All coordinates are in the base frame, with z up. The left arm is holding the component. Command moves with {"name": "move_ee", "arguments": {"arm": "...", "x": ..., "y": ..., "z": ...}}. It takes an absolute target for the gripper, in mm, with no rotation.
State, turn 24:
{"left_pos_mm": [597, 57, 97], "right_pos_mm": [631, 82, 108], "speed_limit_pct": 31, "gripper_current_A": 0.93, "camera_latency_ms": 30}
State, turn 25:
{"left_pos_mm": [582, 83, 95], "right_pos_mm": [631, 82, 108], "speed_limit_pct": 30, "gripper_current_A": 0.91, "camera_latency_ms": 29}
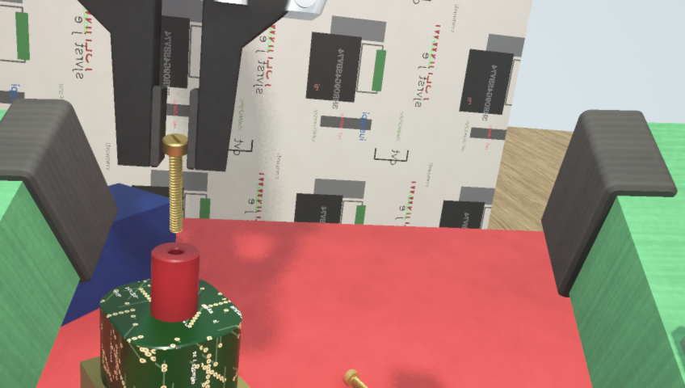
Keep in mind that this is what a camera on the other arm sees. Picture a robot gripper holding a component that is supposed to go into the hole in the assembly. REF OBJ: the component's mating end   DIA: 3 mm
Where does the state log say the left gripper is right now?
[582, 83, 95]
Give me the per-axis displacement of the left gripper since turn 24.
[-15, 26, -2]
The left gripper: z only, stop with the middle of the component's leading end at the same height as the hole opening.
{"name": "move_ee", "arguments": {"arm": "left", "x": 582, "y": 83, "z": 89}}
